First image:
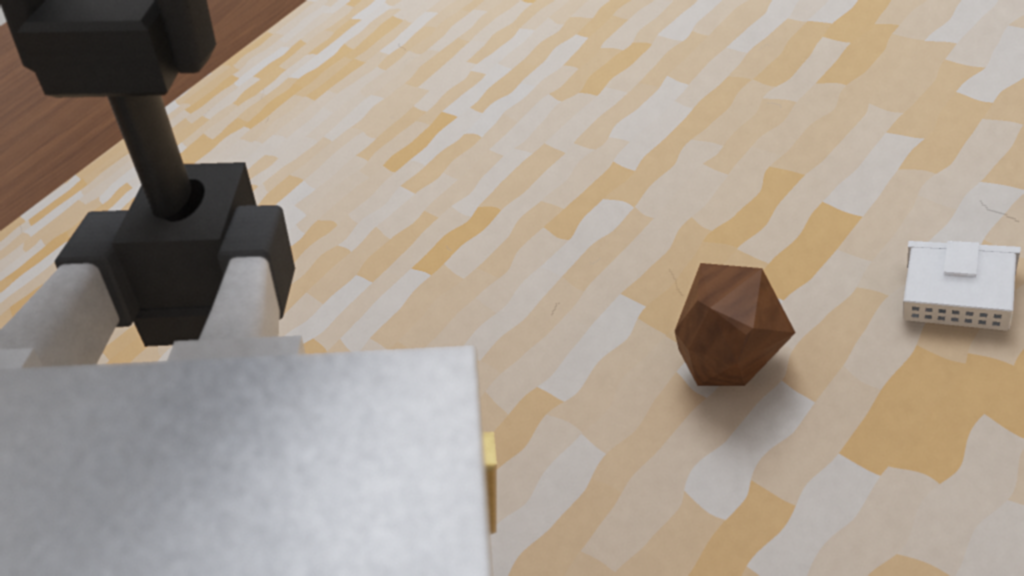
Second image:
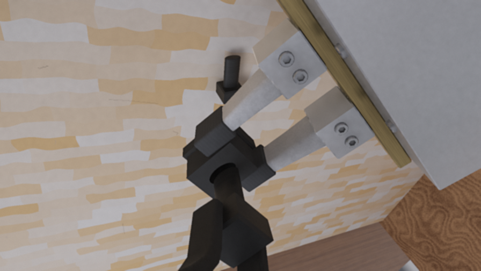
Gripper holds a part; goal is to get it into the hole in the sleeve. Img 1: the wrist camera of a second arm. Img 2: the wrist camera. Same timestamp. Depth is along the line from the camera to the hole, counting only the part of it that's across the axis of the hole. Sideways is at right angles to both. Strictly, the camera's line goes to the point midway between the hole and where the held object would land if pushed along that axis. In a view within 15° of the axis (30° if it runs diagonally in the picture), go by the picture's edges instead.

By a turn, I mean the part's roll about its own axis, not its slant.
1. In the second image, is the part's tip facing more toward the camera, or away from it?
away

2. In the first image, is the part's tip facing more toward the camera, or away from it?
away
